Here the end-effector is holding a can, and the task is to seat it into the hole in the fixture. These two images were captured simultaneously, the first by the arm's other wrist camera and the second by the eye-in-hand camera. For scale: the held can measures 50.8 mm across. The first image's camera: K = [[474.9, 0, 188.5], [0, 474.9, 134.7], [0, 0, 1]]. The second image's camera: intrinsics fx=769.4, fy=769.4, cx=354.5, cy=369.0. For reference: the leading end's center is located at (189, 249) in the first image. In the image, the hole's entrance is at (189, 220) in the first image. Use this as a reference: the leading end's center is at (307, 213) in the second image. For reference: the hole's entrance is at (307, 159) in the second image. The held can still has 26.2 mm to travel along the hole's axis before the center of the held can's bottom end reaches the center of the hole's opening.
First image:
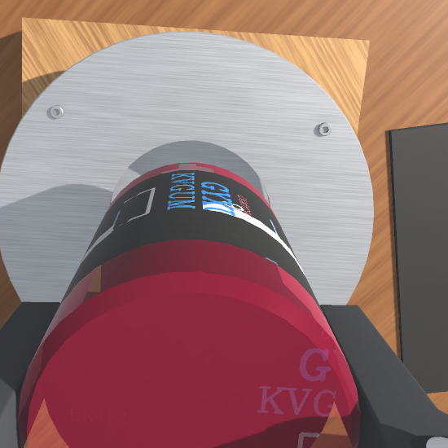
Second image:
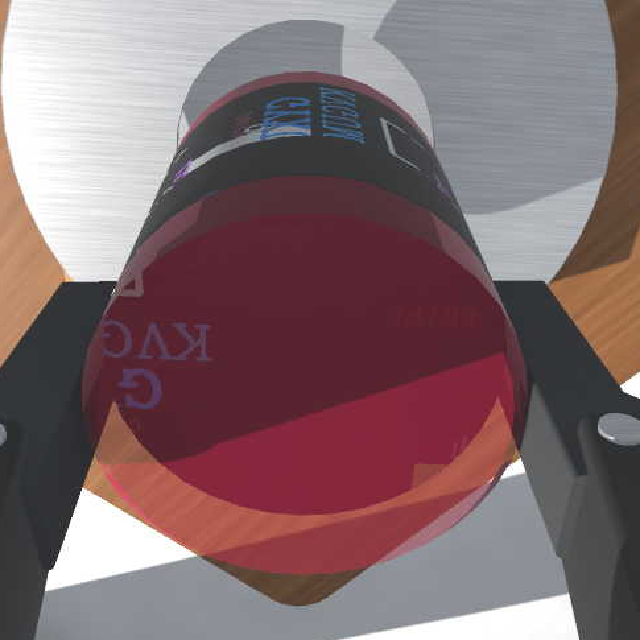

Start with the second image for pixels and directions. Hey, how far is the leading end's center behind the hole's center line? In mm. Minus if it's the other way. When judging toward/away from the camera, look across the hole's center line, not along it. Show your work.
The second image: leading end at (307, 213), hole at (307, 159)
The first image: leading end at (189, 249), hole at (189, 220)
Let g be the gap along the axis, d the offset away from the second image's camera, and s the offset to the right in the second image
s ≈ 0.0 mm
In the second image it looks 9.7 mm out along the axis: 0.31 g + 0.95 d = 9.7
In the first image it looks 7.9 mm out along the axis: 0.36 g - 0.93 d = 7.9
Solving: g = 26.2 mm, d = 1.7 mm
Final answer: 1.7
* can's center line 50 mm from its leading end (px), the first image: (189, 371)
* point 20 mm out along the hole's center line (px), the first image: (189, 245)
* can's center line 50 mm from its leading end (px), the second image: (308, 361)
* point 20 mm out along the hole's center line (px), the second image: (307, 193)
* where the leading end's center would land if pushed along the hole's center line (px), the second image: (307, 166)
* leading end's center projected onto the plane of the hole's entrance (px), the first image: (190, 215)
